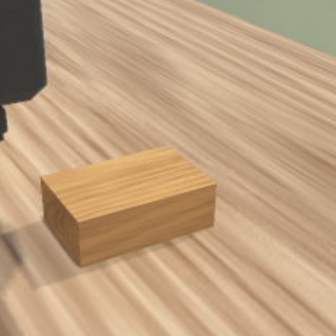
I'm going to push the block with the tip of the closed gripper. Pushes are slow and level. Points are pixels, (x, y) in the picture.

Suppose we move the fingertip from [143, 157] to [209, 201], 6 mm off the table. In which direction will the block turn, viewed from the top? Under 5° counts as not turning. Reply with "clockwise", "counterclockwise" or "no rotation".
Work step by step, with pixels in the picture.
In the picture, it goes mostly right.
The center of mass is at [128, 201]. Projected to the push's height, it's at [128, 209].
The push's line passes above the center of mass.
Pushing right, above the center of mass, turns it clockwise.
Answer: clockwise
